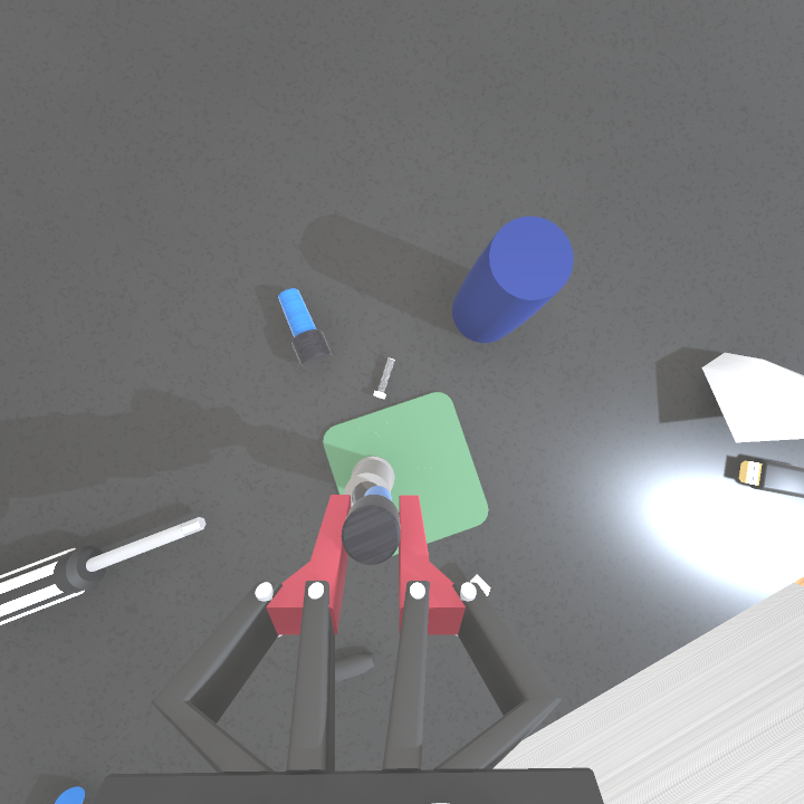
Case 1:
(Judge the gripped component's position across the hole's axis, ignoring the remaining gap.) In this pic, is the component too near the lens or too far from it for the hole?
Too near
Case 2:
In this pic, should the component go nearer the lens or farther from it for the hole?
Farther
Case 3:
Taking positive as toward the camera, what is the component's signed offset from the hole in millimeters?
+1.4 mm
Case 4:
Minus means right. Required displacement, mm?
5.3 mm
